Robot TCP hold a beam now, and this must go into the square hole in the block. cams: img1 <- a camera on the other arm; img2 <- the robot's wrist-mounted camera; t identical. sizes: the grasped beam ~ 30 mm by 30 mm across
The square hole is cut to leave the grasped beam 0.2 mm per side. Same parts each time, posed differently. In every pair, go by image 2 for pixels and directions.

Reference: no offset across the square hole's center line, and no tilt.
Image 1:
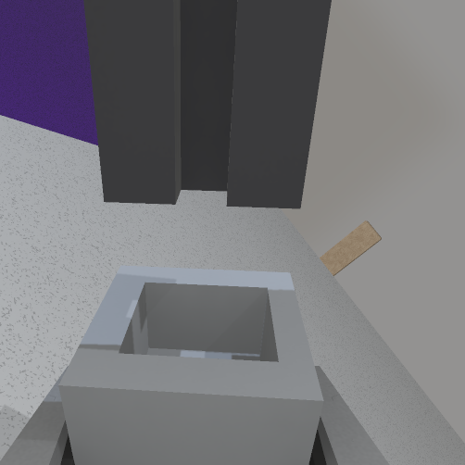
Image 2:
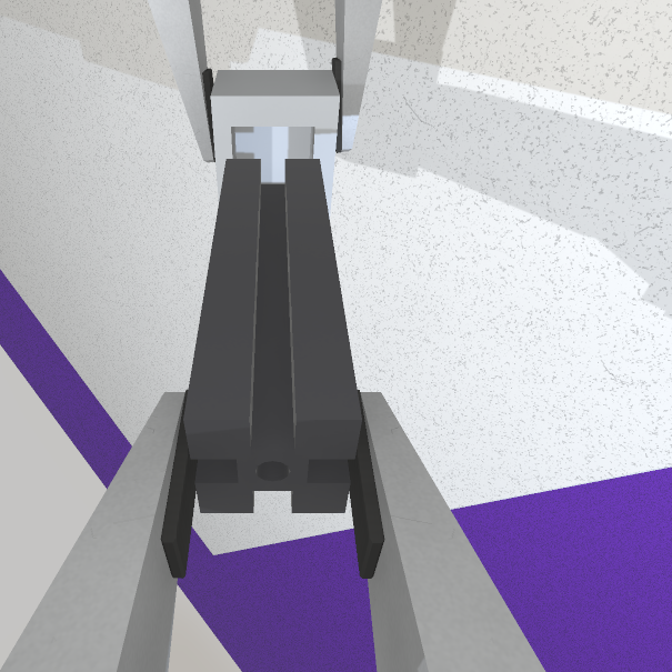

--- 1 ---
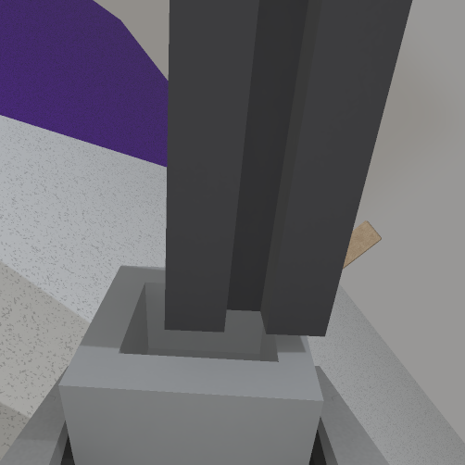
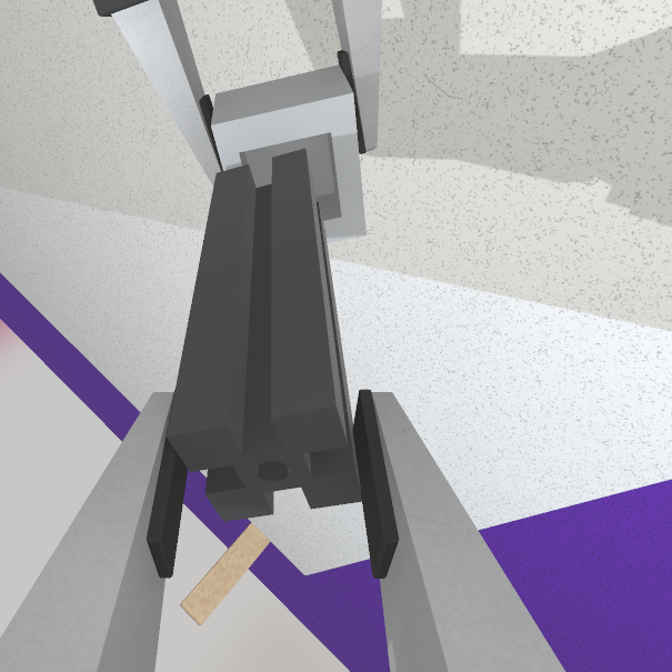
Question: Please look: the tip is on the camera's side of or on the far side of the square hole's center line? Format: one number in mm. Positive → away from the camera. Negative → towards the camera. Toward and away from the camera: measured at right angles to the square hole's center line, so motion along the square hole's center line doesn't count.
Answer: 2.8

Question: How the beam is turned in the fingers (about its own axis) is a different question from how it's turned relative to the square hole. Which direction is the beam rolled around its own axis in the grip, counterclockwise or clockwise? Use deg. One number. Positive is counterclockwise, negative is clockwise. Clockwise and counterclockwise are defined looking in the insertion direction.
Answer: 16

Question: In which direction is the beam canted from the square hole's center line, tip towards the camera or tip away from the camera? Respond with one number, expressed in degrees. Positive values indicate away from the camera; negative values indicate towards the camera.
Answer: 0
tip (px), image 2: (272, 202)
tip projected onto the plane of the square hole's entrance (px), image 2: (272, 196)
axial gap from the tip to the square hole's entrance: 4.5 mm
